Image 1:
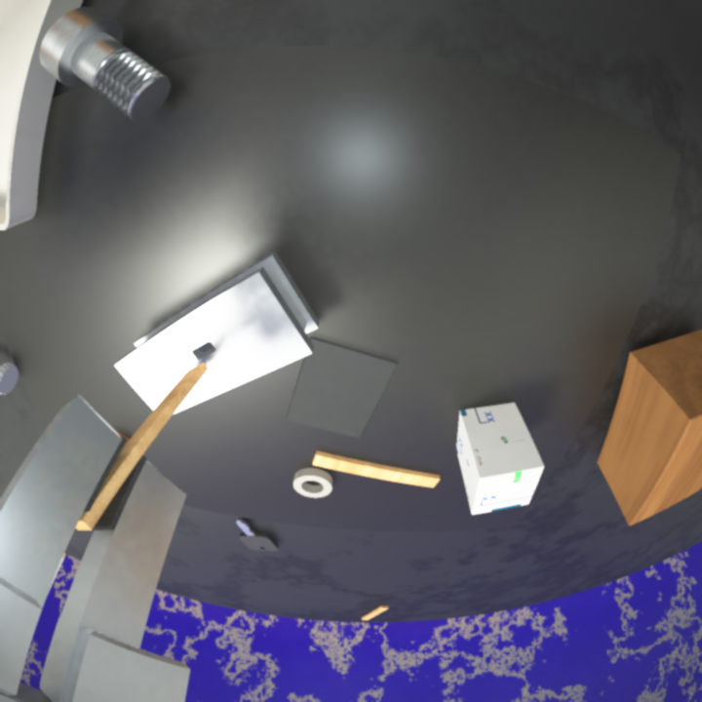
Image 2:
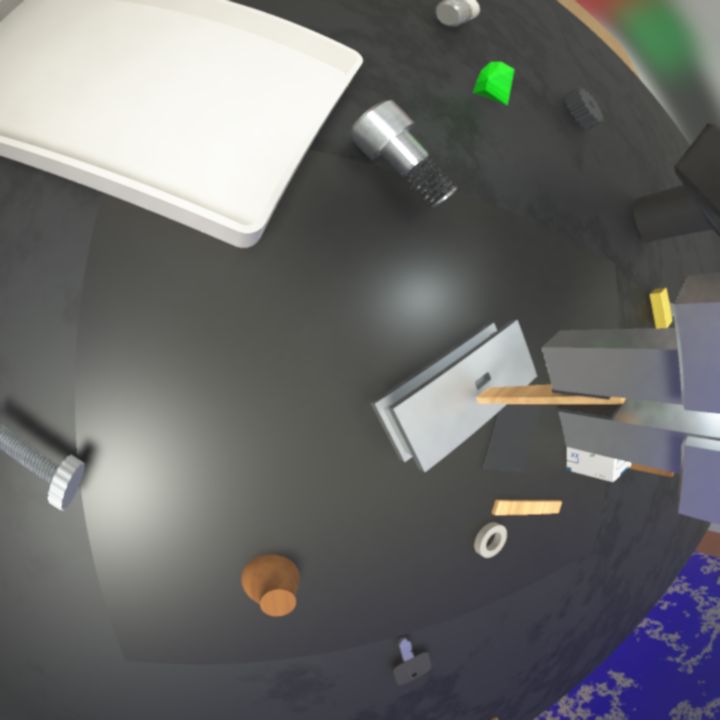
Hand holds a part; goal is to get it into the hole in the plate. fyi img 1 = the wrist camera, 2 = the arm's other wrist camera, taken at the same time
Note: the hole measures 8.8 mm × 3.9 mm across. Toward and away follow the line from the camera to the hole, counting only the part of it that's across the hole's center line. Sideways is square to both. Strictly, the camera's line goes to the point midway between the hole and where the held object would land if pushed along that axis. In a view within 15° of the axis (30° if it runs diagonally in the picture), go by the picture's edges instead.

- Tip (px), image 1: [198, 369]
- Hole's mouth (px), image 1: [203, 350]
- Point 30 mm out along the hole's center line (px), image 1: [161, 416]
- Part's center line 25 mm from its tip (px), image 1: [158, 417]
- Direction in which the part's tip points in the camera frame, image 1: [0.08, -0.45, 0.89]
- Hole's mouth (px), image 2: [483, 380]
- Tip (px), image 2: [483, 395]
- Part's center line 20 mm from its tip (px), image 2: [520, 394]
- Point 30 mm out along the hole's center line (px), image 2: [541, 384]
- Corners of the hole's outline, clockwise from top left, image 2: [474, 382], [488, 371], [491, 379], [477, 390]
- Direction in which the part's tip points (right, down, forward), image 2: [-0.33, 0.10, 0.94]
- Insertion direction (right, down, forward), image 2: [-0.37, 0.01, 0.93]
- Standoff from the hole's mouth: 2.8 mm
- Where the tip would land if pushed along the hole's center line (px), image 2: [479, 394]
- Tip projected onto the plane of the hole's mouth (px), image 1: [201, 364]
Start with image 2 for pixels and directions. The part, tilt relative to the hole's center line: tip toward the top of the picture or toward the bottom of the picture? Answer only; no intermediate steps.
Down
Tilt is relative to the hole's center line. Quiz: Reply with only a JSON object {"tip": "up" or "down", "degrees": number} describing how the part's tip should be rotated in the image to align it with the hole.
{"tip": "up", "degrees": 5}
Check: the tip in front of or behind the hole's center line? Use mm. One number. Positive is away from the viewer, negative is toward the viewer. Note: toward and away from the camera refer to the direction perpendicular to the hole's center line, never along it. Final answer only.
-1.4
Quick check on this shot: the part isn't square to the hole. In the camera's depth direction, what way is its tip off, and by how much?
Away from the camera, 3°
